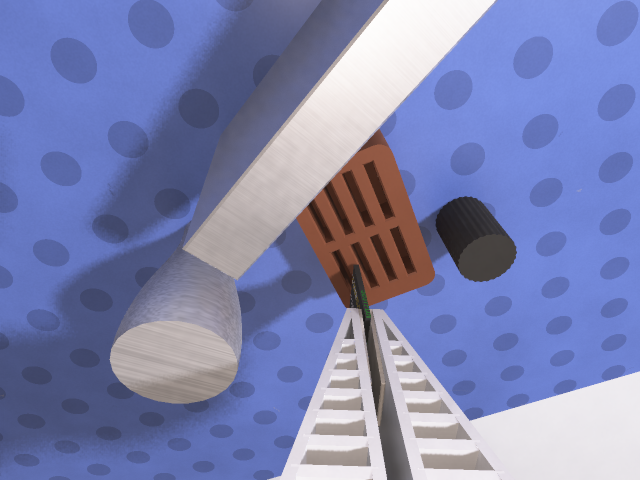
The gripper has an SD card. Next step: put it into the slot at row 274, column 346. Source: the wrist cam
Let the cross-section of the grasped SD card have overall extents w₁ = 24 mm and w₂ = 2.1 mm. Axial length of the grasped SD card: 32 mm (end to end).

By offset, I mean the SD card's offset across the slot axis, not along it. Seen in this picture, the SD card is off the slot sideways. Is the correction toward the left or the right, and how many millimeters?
Toward the left, 2.1 mm
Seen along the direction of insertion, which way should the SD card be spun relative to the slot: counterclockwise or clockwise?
It should be spun counterclockwise.
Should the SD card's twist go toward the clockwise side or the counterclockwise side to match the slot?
counterclockwise
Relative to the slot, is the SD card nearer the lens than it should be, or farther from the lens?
Farther
